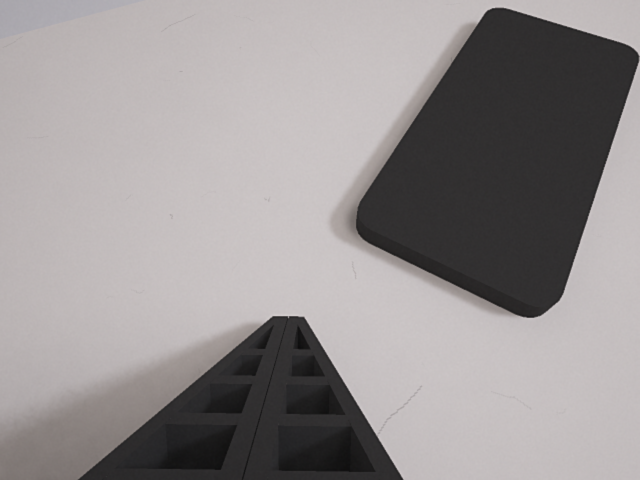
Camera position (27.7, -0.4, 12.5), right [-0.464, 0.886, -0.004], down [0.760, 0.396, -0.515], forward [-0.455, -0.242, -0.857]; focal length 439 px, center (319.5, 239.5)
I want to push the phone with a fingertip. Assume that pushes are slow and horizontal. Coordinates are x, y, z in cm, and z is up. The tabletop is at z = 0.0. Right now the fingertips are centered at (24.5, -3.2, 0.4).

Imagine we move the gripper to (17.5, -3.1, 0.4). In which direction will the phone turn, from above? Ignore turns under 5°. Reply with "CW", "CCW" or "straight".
CW
